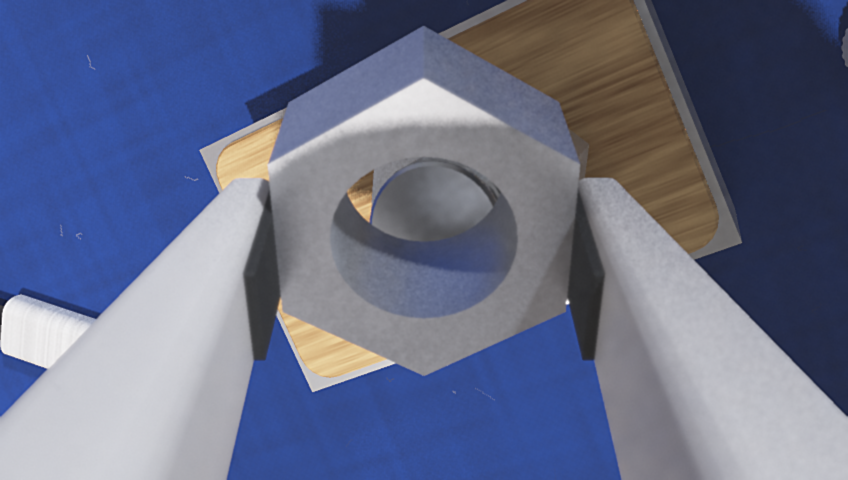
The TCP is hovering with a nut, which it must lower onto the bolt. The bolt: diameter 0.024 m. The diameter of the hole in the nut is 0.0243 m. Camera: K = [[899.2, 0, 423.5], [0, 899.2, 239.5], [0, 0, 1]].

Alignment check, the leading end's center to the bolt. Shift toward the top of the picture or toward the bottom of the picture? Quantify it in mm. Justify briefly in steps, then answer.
Leading end at [423, 171], bolt at [434, 231]
Gap along the axis ≈ 11.6 mm
Pushed straight on, it lands at [444, 159]
Its miss has a component of 71.9 px toward the top of the picture
Scale that way ≈ 6.04 px/mm
Offset = 71.9 / 6.04 = 11.9 mm
Answer: 11.9 mm down
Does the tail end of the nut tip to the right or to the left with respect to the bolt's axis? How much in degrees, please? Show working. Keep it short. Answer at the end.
Leading end at [423, 171]
20 mm back along its center line: [423, 240]
If it were straight, that would be at [380, 196]
The difference has a component of 39.7 px to the right
At about 7.41 px/mm, that's 39.7 / 7.41 = 5.4 mm
Its tail end leans asin(5.4 / 20) = 16° that way, so its leading end points to the left
Answer: 16° right
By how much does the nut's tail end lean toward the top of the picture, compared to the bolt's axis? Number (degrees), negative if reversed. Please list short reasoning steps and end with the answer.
Leading end at [423, 171]
20 mm back along its center line: [423, 240]
If it were straight, that would be at [380, 196]
The difference has a component of 43.9 px toward the bottom of the picture
At about 7.57 px/mm, that's 43.9 / 7.57 = 5.8 mm
Its tail end leans asin(5.8 / 20) = 17° that way, so its leading end points toward the top of the picture
Answer: -17
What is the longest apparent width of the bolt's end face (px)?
132
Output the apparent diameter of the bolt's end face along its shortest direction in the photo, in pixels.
123
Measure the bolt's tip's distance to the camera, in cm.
14.8 cm
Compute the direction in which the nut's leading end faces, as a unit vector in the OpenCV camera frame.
[0.00, -0.51, 0.86]
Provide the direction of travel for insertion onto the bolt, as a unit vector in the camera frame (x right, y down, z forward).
[0.28, -0.23, 0.93]
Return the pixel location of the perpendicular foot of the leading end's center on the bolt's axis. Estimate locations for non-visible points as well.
[413, 248]
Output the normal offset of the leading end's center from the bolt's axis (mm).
12.0
